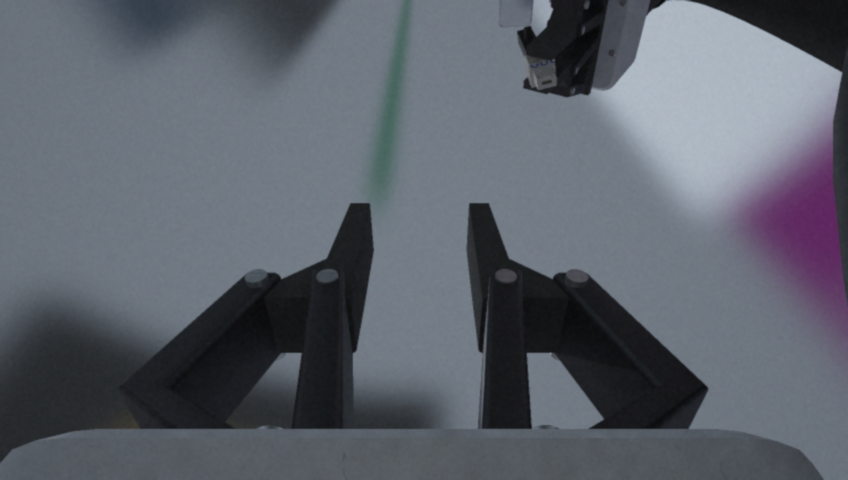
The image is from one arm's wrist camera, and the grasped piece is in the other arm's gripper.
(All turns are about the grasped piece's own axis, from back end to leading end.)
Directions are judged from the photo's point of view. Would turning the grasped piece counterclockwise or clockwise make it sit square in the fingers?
clockwise
